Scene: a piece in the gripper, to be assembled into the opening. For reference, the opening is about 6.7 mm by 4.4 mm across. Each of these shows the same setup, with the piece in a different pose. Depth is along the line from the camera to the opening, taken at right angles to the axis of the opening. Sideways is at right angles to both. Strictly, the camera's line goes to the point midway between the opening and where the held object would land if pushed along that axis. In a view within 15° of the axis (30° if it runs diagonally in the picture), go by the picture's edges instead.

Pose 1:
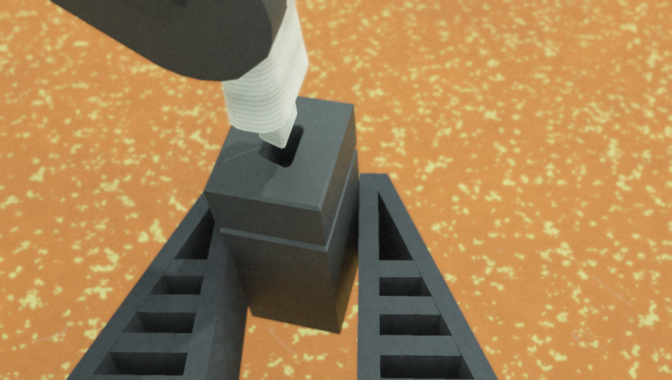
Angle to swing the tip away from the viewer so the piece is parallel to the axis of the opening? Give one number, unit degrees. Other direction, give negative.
0
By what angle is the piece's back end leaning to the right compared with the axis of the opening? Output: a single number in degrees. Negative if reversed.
0
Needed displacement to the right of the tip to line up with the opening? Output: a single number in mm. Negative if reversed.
0.0
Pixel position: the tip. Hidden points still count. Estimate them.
(277, 130)
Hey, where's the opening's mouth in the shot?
(280, 143)
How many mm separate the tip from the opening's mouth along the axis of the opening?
2.7 mm

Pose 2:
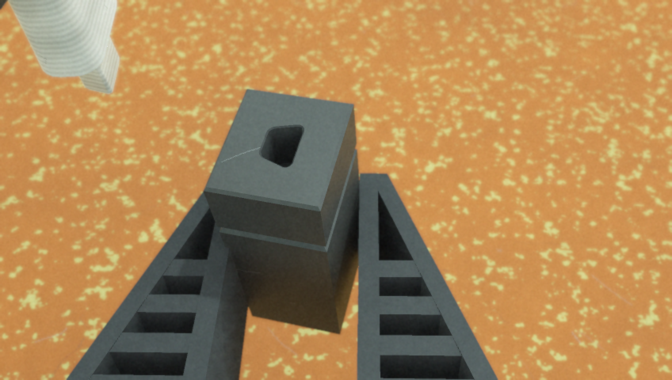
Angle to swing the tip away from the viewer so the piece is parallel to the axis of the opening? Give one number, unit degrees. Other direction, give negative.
-2
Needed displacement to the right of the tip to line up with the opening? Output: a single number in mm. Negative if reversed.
+18.0
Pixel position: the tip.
(103, 78)
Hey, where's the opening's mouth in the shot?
(280, 143)
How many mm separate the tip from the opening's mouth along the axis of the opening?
9.0 mm

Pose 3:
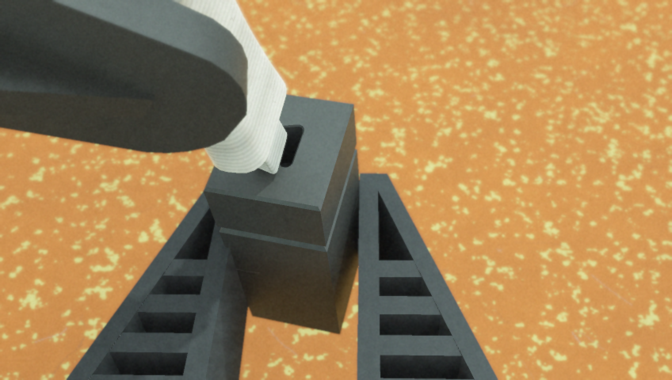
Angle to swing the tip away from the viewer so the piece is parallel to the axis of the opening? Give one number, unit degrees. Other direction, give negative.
-5
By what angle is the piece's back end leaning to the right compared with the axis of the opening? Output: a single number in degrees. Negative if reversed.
-11
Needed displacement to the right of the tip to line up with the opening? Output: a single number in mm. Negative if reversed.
+1.6
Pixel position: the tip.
(269, 154)
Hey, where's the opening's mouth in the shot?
(280, 143)
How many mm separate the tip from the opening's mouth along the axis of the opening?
0.6 mm

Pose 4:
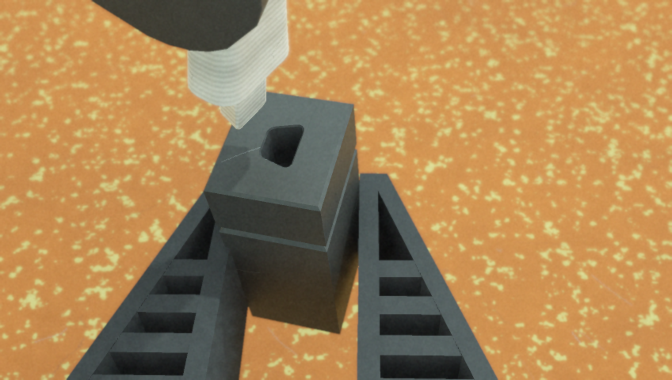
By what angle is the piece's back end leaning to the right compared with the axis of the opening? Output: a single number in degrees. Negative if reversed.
+9
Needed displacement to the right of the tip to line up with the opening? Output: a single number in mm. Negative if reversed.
+3.9
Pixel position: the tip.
(241, 111)
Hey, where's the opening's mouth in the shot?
(280, 143)
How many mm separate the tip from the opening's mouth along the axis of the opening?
5.4 mm

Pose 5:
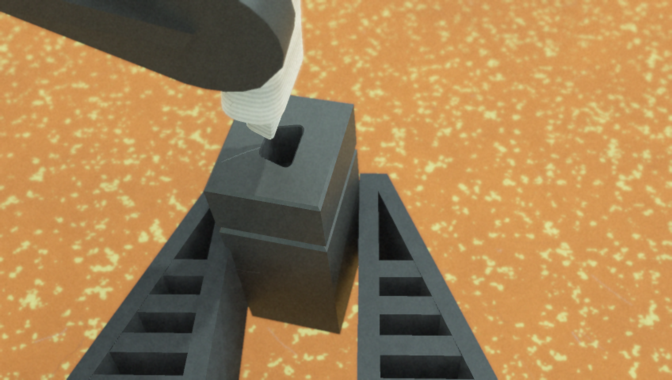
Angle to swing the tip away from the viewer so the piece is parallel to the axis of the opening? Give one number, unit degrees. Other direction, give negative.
-3
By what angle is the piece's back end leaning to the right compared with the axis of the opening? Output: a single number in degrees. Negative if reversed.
+6
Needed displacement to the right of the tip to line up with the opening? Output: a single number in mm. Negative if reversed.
+1.3
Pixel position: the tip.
(265, 120)
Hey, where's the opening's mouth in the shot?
(280, 143)
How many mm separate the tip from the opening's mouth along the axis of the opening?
4.2 mm

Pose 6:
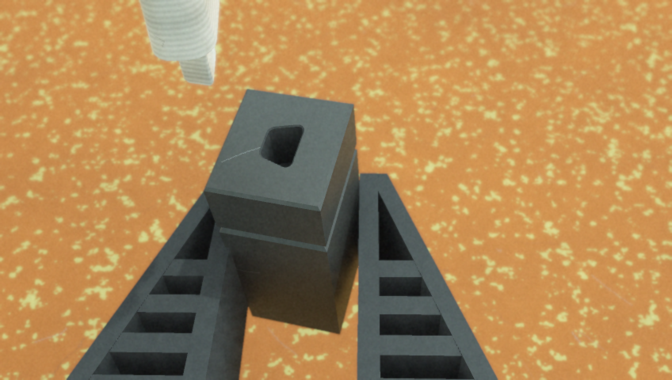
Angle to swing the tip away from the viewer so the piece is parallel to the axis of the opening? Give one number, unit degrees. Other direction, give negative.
+3
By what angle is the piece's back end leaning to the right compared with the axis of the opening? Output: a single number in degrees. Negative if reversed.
+2
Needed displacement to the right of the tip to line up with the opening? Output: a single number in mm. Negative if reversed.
+7.2
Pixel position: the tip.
(200, 71)
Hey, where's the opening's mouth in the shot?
(280, 143)
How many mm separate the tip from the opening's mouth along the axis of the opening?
8.8 mm

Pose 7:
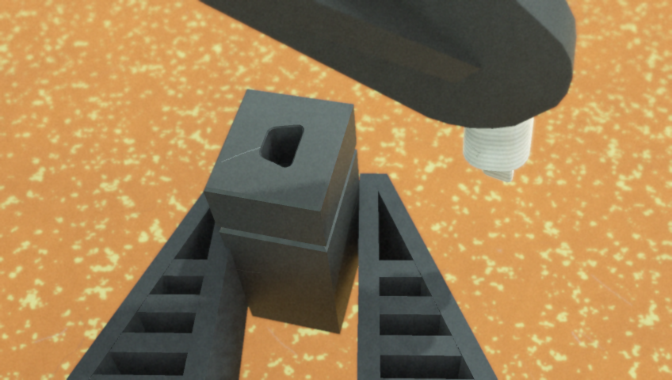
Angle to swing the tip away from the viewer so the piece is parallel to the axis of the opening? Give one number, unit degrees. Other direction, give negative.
0
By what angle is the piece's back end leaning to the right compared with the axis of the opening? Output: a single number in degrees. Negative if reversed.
-6
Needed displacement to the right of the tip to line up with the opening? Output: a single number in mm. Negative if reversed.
-27.0
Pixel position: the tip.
(498, 164)
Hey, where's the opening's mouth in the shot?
(280, 143)
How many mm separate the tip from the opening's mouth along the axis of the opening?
0.3 mm

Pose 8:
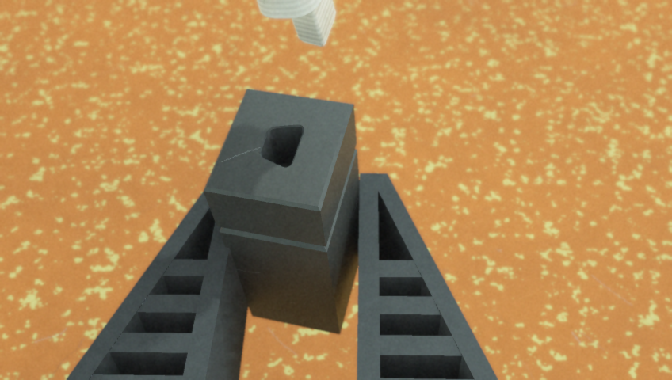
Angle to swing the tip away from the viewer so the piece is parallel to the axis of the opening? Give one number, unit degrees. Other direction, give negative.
+4
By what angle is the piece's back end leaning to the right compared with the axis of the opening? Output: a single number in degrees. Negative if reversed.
-9
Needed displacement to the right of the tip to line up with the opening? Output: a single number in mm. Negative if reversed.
-6.7
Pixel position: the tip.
(317, 31)
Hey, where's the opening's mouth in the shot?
(280, 143)
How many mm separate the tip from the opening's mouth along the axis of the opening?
11.7 mm
